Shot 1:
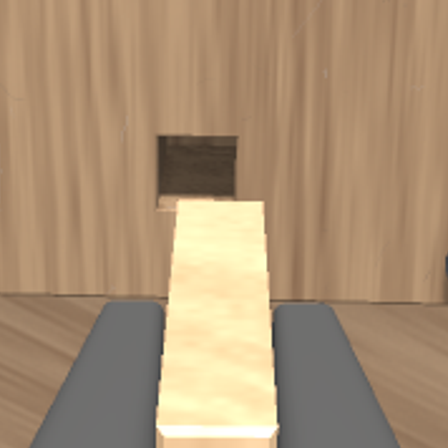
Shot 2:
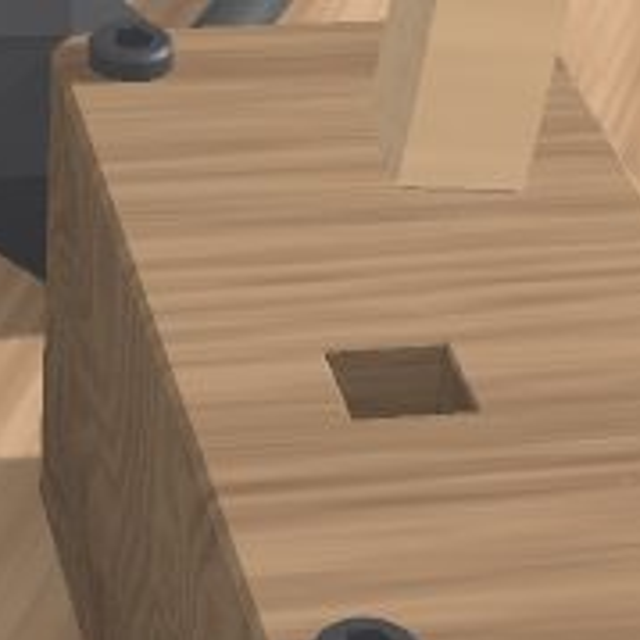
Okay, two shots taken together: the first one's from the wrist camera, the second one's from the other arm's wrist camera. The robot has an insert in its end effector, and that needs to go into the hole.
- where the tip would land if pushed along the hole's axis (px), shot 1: [223, 172]
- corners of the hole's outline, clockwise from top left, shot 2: [323, 349], [444, 341], [476, 410], [352, 418]
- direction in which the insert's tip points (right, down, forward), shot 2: [-0.16, 0.75, 0.64]
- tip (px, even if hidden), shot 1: [219, 239]
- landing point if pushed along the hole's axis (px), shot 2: [414, 403]
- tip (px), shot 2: [442, 162]
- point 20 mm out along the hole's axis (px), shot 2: [429, 98]

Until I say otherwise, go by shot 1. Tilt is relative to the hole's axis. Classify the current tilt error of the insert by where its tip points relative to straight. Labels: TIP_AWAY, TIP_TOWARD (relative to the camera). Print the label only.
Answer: TIP_AWAY
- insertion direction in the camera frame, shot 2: [-0.06, 0.76, 0.65]
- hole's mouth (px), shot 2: [399, 379]
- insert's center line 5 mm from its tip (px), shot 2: [458, 87]
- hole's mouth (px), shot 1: [196, 174]
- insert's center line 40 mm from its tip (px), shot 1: [217, 415]

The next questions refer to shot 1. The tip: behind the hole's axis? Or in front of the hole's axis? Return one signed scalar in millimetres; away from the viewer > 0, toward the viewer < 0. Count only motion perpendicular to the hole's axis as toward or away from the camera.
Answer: -0.5
